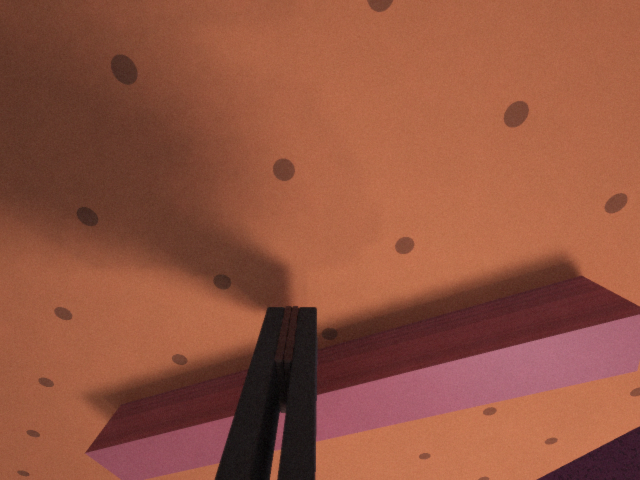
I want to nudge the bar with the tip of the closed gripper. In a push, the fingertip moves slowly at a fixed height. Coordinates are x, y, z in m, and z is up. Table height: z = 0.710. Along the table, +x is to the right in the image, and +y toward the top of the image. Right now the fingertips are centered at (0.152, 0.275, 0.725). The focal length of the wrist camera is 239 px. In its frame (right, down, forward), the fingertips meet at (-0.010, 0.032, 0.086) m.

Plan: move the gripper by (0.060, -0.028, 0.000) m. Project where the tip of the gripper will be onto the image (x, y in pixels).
(443, 382)

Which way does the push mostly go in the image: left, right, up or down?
right

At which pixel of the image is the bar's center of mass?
(328, 391)

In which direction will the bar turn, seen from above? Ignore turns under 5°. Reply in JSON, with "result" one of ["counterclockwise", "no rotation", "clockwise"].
{"result": "clockwise"}
